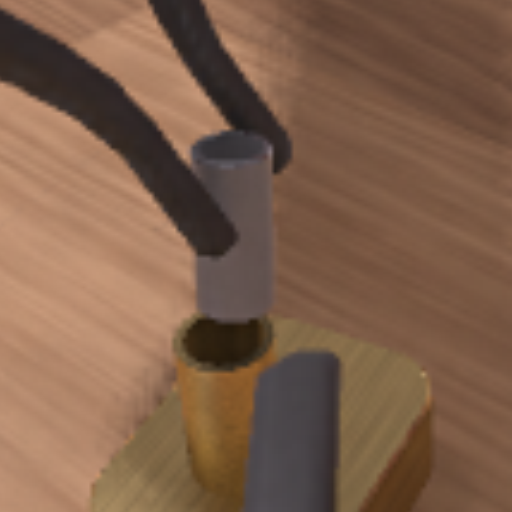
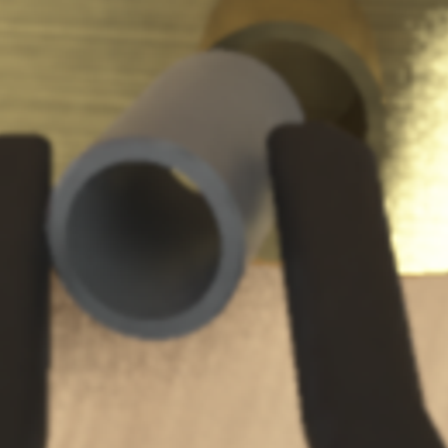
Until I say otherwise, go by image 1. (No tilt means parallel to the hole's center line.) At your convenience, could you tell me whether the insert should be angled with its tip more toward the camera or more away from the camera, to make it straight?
Away

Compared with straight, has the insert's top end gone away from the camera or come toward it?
Away

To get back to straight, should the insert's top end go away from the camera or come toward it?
Toward

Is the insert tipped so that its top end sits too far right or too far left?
right

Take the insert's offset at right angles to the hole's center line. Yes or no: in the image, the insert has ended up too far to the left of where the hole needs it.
No

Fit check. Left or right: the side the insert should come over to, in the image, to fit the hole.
Left

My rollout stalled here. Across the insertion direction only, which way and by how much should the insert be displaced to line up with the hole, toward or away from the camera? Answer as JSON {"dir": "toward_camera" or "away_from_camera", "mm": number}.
{"dir": "toward_camera", "mm": 3}

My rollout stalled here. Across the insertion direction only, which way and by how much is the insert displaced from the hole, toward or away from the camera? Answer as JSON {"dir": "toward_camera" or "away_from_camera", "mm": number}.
{"dir": "away_from_camera", "mm": 3}
